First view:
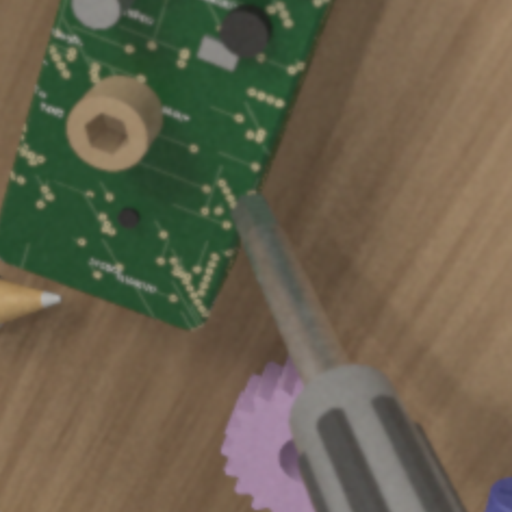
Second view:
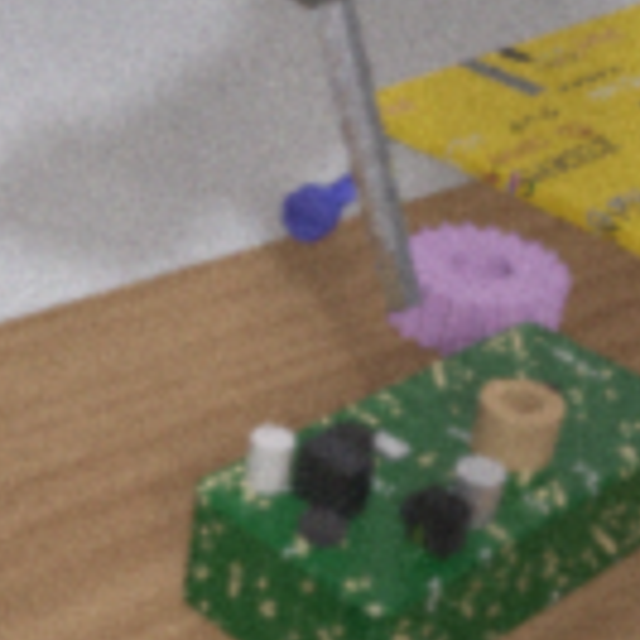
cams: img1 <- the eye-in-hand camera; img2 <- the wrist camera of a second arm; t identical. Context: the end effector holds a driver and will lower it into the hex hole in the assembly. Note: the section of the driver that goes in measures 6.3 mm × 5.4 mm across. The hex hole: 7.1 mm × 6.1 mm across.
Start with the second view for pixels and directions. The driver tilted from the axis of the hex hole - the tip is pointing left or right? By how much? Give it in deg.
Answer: right, 24 degrees

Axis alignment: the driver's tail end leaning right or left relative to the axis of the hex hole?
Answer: left

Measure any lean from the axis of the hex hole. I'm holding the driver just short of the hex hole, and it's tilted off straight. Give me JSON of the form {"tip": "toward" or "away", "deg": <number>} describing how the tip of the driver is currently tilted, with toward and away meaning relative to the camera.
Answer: {"tip": "toward", "deg": 7}

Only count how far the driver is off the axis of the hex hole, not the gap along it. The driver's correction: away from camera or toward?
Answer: Toward the camera.

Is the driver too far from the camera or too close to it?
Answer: Too far from the camera, by 13.1 mm.

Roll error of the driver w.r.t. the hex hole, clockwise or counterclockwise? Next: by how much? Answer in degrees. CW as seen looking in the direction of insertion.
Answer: counterclockwise, 18 degrees

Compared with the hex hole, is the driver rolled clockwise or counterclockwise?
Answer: counterclockwise

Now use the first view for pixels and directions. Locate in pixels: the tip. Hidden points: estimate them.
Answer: (250, 209)

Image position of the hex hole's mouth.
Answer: (107, 133)

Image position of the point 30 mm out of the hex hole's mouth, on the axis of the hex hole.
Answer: (32, 227)

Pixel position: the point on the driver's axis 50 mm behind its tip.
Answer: (341, 406)

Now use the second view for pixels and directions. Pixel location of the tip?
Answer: (404, 305)

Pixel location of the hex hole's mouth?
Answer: (522, 401)

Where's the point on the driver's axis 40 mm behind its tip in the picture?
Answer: (343, 53)

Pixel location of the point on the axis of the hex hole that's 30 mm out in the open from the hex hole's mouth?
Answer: (572, 218)

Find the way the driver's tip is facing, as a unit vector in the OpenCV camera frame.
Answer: [0.31, 0.88, 0.36]

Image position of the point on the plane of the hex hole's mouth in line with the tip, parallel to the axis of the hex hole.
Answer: (399, 331)

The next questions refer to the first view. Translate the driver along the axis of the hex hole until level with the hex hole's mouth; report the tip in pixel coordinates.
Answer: (257, 195)

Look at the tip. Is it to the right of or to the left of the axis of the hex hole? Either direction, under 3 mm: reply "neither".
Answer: right

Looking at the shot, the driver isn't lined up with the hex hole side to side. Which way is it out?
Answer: Right
